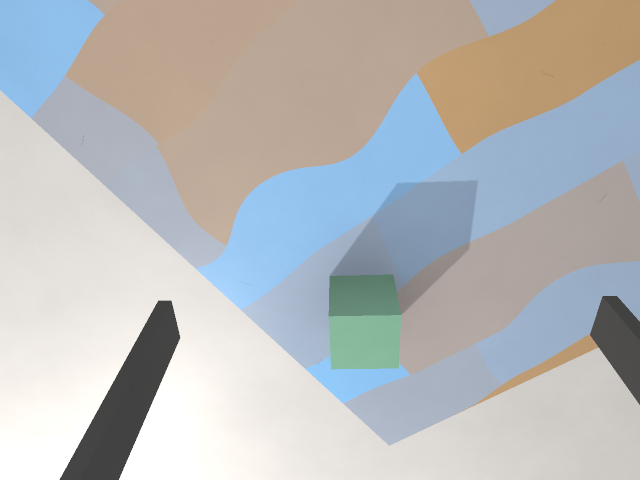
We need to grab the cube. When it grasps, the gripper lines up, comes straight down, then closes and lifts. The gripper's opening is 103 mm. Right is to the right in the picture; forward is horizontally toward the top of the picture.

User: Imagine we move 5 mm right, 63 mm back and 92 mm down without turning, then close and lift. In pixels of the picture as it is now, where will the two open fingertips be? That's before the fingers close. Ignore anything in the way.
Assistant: (262, 299) and (475, 297)

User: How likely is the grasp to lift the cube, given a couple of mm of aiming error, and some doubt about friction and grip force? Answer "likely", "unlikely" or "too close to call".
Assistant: likely

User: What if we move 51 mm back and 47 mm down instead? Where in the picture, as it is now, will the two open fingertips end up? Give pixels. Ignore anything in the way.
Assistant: (232, 344) and (496, 342)

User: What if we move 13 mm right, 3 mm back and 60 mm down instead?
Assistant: (262, 222) and (549, 217)

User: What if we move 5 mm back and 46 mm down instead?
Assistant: (219, 243) and (523, 238)

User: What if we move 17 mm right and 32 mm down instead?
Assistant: (262, 253) and (600, 248)

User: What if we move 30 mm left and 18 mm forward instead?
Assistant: (38, 253) and (483, 247)

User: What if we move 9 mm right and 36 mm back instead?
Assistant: (224, 416) and (588, 416)
